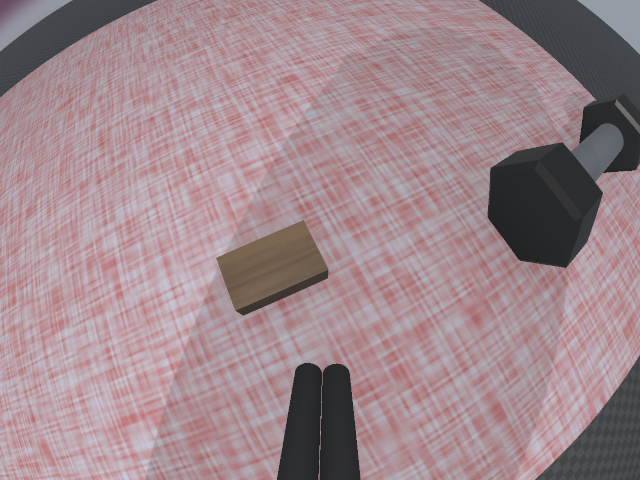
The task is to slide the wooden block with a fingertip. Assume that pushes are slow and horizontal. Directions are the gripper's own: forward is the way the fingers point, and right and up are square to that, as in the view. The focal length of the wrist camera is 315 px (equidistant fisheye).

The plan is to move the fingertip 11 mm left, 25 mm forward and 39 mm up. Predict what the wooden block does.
It slides, and turns counterclockwise by about 20° (seen from above).

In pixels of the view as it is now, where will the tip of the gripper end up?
(299, 268)

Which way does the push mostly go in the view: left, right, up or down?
up

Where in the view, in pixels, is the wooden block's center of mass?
(272, 268)
